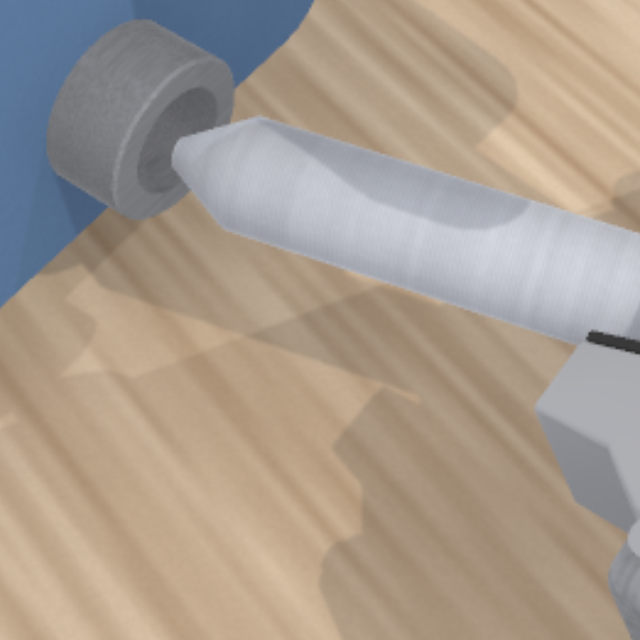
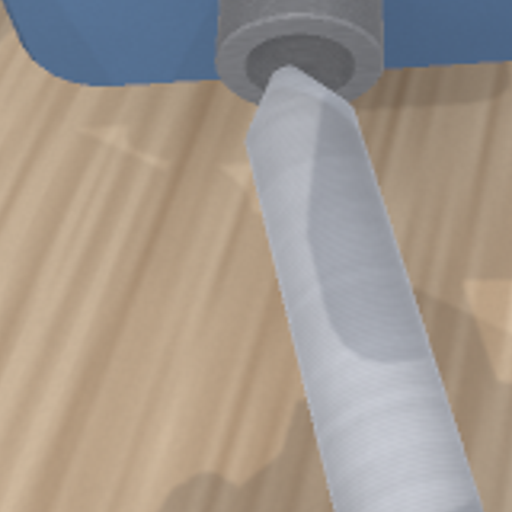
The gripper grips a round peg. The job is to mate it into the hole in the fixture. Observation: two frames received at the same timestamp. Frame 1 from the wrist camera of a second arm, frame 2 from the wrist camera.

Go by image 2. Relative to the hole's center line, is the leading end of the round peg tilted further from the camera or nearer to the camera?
further

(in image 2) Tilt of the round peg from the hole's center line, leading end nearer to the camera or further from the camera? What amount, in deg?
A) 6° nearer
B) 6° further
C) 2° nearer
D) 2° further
D

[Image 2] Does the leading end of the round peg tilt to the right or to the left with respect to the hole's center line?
left

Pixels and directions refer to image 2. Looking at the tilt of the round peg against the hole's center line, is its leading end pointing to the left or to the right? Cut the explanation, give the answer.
left
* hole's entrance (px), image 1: (178, 140)
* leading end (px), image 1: (178, 152)
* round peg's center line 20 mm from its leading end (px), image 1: (352, 207)
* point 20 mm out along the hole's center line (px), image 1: (326, 229)
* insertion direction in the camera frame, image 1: [-0.82, -0.47, 0.33]
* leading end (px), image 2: (285, 75)
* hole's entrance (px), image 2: (300, 67)
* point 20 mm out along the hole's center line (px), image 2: (297, 226)
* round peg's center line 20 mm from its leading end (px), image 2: (328, 228)
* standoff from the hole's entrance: 1 mm
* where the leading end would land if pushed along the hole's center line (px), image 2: (285, 64)
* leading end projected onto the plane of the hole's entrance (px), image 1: (167, 146)

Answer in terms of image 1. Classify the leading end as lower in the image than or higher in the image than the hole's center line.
lower

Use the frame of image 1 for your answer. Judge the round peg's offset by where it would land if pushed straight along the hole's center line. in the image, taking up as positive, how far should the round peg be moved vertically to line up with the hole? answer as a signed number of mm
+1 mm

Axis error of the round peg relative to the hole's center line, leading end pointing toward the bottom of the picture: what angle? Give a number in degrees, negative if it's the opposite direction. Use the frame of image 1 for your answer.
13
